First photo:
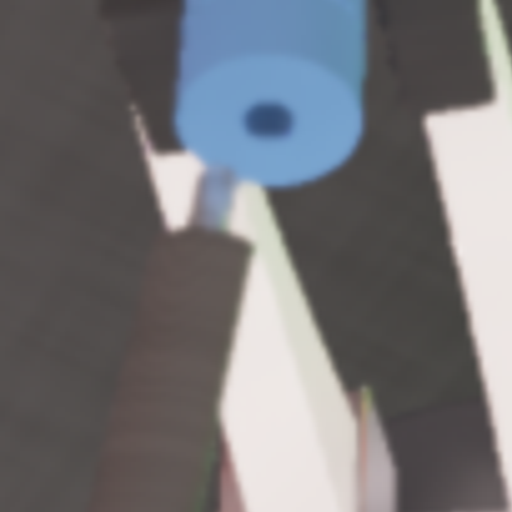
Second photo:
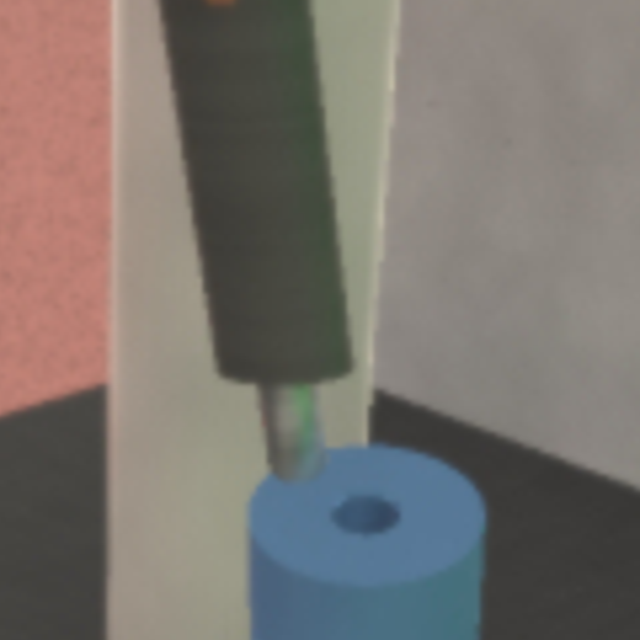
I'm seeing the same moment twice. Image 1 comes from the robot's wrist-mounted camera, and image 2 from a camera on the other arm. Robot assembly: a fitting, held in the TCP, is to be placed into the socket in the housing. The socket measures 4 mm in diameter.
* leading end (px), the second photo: (298, 468)
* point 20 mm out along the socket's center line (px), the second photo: (370, 216)
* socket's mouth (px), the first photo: (268, 122)
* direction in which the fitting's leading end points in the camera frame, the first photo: [0.20, -0.84, 0.50]
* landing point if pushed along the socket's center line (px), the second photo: (299, 523)

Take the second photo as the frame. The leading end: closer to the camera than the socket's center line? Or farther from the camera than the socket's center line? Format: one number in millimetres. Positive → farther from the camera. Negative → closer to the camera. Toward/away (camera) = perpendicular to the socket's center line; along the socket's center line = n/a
-1.1

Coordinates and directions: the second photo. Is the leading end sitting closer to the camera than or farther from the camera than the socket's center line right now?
closer
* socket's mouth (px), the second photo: (366, 513)
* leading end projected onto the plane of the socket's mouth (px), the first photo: (221, 139)
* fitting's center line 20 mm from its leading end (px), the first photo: (173, 378)
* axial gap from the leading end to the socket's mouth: 4.0 mm
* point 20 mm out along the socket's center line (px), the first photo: (257, 323)

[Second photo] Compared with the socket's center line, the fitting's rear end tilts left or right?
left

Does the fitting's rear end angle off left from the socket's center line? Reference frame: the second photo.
yes
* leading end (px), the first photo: (218, 177)

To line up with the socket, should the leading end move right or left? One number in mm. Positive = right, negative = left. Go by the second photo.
4.0

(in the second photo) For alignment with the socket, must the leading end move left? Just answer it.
no
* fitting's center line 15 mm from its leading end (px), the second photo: (267, 239)

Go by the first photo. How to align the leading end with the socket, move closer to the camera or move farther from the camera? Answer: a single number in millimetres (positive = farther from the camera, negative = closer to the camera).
-2.2

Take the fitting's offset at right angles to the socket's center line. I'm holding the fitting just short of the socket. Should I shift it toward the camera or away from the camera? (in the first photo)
I should shift it toward the camera.
